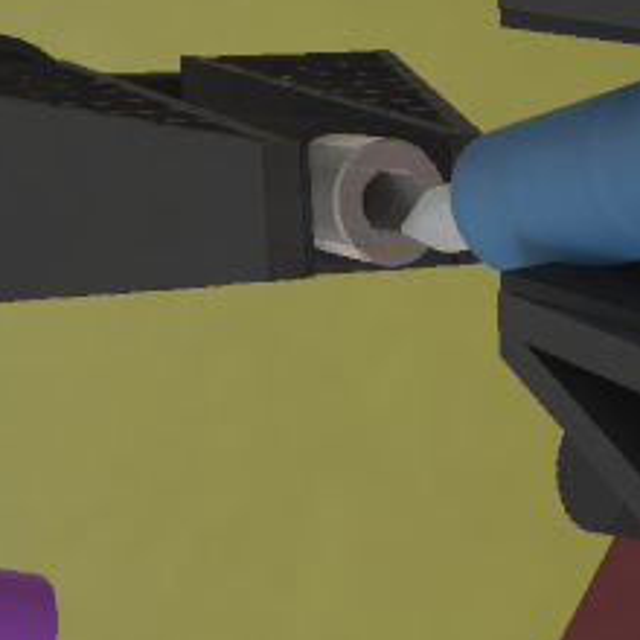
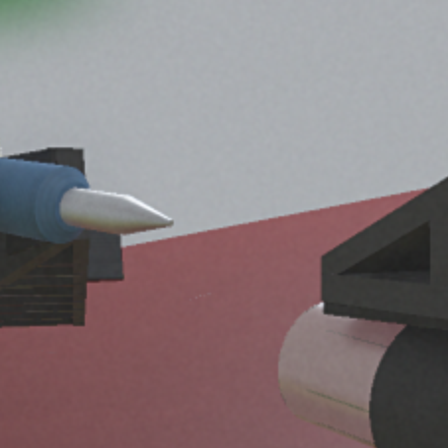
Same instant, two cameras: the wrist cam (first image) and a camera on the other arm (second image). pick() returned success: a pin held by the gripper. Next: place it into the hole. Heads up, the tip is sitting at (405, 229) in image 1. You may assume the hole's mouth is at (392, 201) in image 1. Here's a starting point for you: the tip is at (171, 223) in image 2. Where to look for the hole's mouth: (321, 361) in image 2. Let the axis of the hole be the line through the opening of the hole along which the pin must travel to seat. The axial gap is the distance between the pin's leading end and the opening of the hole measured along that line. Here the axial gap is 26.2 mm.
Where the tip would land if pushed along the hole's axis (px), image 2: (326, 254)
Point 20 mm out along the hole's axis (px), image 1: (489, 218)
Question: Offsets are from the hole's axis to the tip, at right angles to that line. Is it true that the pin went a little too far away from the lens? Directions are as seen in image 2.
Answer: No
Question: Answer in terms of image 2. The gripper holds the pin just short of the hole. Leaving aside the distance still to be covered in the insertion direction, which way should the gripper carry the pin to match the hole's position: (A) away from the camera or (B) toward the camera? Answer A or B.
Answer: A
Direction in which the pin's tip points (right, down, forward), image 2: [0.62, 0.09, -0.78]
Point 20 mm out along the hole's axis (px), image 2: (199, 323)
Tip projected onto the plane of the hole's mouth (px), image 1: (288, 205)
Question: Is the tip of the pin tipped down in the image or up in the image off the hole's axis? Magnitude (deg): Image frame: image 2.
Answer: 2° up
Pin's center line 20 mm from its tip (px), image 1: (518, 201)
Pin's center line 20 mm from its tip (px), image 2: (63, 205)
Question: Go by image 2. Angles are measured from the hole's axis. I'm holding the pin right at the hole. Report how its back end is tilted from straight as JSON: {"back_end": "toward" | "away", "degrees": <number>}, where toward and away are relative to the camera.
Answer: {"back_end": "toward", "degrees": 11}
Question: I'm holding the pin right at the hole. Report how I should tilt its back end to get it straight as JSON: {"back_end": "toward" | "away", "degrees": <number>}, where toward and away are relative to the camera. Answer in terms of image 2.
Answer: {"back_end": "away", "degrees": 11}
